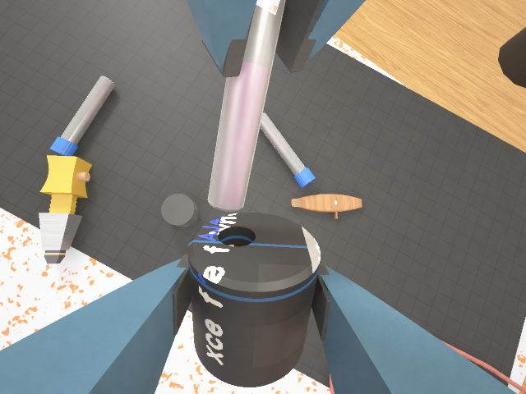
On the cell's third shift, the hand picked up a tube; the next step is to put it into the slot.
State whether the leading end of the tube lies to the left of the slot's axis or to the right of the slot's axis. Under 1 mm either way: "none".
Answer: Left
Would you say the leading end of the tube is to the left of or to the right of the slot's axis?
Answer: Left
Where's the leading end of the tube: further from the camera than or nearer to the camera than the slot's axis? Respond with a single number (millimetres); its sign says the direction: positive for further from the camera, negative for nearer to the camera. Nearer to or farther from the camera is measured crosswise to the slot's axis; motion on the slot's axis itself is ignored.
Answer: +2.9
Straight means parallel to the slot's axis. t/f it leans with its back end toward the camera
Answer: false
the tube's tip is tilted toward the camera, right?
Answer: yes
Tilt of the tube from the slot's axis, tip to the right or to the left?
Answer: Left
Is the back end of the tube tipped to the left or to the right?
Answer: right
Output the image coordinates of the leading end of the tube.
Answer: (225, 204)
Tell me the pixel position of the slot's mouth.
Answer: (236, 235)
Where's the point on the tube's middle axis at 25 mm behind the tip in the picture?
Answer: (237, 138)
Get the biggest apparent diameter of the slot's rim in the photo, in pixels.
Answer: 38
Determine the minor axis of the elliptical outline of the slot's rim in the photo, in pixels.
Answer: 20
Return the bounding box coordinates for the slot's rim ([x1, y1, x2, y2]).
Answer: [217, 226, 255, 246]
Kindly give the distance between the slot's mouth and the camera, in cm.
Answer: 9.8 cm
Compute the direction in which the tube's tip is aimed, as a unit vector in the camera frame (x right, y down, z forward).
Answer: [-0.21, 0.93, 0.31]
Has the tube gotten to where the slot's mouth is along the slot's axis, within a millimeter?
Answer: No
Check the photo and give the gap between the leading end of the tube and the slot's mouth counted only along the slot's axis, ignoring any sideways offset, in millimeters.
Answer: 11.9
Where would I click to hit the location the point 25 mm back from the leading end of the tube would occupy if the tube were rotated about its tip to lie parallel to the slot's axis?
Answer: (225, 137)
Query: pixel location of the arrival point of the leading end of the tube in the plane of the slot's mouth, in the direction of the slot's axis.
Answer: (225, 231)
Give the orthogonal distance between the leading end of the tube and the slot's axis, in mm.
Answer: 5.4
